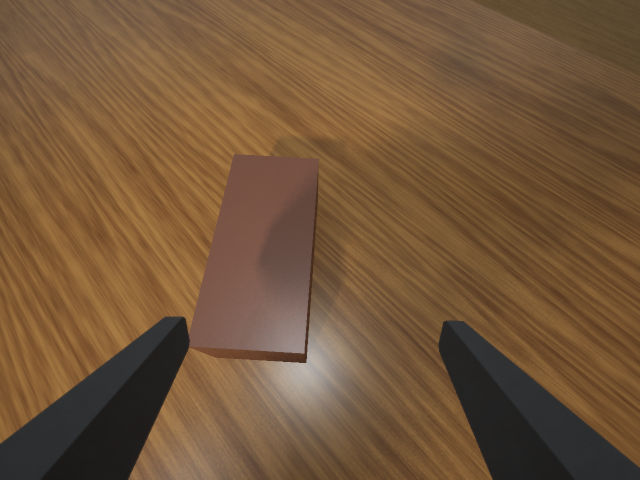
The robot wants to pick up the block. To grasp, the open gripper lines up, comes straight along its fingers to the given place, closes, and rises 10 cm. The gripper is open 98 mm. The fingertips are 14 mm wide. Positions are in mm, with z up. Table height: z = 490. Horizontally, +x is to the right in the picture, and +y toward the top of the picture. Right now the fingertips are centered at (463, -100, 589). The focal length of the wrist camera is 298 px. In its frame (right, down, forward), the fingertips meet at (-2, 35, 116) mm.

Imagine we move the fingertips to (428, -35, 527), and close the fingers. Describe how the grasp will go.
It's held firmly, and lifts cleanly.

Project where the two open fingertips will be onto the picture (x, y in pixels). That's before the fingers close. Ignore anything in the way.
(189, 248) and (336, 250)

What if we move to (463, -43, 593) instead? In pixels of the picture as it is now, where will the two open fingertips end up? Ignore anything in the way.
(210, 202) and (420, 206)

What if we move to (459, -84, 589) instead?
(185, 291) and (424, 294)
